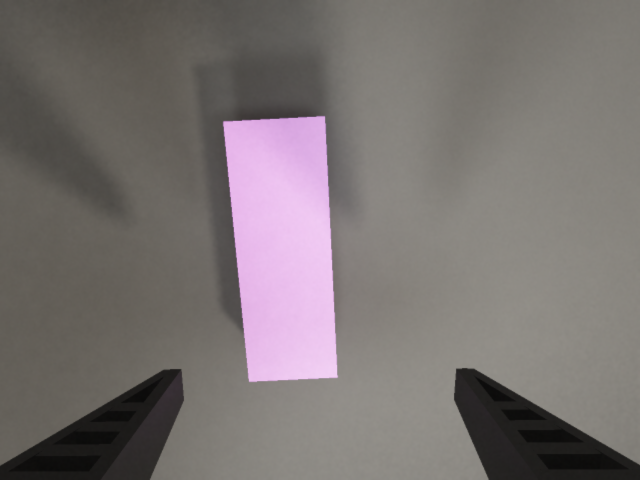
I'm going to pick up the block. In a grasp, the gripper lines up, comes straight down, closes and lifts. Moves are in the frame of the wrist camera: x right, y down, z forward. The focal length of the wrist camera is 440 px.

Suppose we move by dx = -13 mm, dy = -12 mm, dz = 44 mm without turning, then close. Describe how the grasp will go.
It's held firmly, and lifts cleanly.

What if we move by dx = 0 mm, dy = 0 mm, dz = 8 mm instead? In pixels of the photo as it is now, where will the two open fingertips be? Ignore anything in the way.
[191, 375] and [446, 374]

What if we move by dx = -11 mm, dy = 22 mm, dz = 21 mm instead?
[168, 432] and [398, 431]

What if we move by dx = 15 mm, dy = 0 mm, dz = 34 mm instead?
[258, 352] and [469, 351]

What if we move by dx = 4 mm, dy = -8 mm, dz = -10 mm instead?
[186, 365] and [483, 364]

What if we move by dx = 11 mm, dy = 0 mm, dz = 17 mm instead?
[236, 366] and [474, 365]

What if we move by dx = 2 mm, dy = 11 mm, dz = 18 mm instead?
[206, 401] and [442, 400]

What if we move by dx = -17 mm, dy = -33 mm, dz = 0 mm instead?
[120, 262] and [393, 261]
